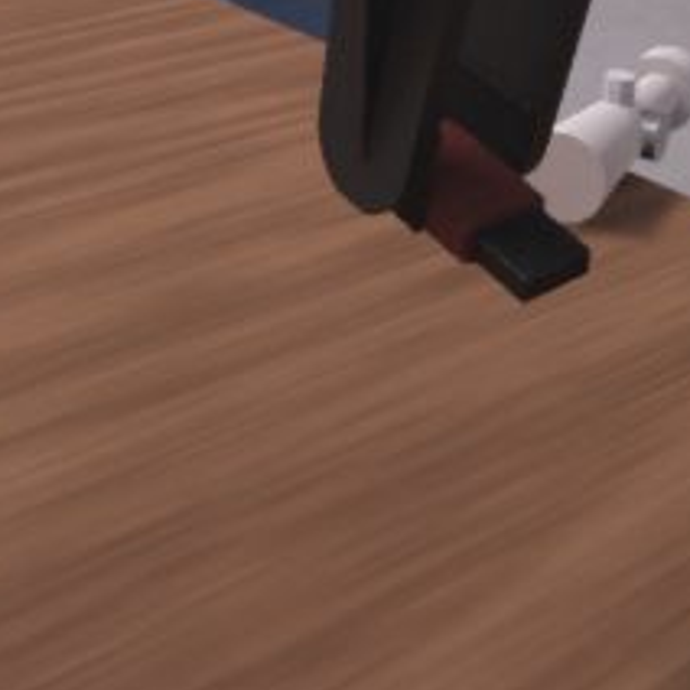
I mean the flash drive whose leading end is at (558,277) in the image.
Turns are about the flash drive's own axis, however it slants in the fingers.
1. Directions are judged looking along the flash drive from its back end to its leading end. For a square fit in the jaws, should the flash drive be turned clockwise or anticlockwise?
anticlockwise
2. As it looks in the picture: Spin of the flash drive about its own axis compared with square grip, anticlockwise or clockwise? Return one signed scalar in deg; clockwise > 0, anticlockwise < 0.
-9
